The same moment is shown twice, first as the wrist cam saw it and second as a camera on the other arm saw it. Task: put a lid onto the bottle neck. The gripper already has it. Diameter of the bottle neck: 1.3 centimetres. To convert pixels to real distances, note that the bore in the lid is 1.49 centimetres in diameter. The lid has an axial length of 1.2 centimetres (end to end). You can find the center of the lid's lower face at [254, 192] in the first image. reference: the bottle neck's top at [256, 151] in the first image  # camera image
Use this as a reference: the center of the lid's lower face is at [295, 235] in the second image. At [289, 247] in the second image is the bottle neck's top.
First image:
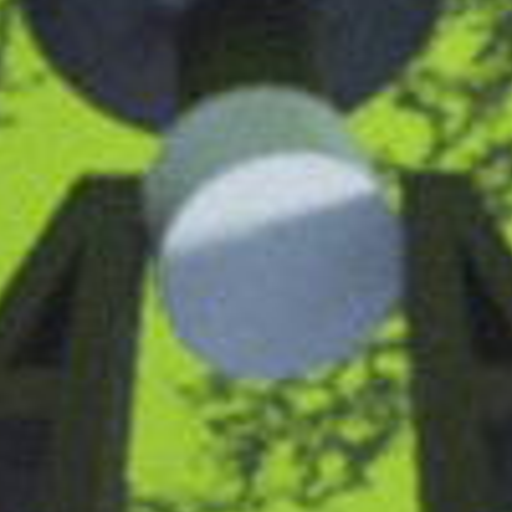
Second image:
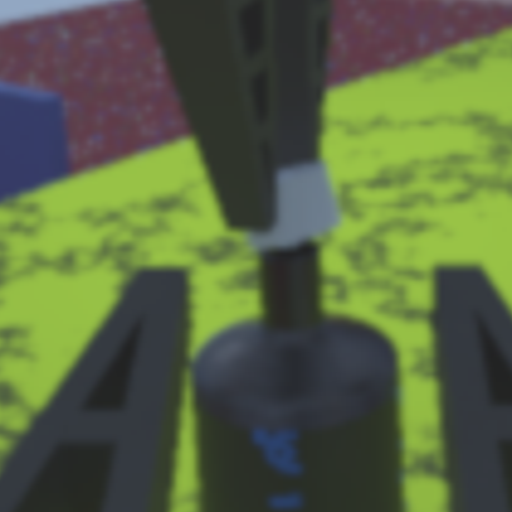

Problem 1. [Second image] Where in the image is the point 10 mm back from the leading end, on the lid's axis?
[282, 186]

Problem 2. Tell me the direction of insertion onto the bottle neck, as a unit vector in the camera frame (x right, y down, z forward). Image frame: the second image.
[0.04, 0.98, 0.19]

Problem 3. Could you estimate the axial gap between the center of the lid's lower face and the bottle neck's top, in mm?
3.0

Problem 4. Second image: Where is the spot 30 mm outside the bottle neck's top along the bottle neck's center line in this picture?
[281, 102]

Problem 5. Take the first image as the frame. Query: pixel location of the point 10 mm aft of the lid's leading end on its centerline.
[278, 255]

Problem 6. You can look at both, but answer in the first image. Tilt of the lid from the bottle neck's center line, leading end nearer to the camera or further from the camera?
Further

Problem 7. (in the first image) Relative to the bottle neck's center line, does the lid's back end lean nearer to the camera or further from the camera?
Nearer

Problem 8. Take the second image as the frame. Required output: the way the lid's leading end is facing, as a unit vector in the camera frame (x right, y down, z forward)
[0.26, 0.97, -0.01]

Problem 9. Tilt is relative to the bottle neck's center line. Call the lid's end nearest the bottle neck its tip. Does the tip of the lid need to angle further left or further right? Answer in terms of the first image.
Further right

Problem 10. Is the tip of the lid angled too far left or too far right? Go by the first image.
Too far left

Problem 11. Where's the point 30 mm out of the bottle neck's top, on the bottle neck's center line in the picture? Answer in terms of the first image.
[290, 465]

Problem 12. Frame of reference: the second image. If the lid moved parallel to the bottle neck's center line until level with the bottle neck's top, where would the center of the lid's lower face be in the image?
[296, 249]

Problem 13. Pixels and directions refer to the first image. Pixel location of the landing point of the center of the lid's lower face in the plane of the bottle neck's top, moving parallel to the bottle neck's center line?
[251, 166]

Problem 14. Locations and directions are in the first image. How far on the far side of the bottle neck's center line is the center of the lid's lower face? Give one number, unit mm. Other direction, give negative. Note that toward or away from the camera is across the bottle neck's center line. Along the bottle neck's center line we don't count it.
+1.6

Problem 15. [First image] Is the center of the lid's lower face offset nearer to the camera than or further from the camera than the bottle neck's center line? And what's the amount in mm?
1.6 mm further
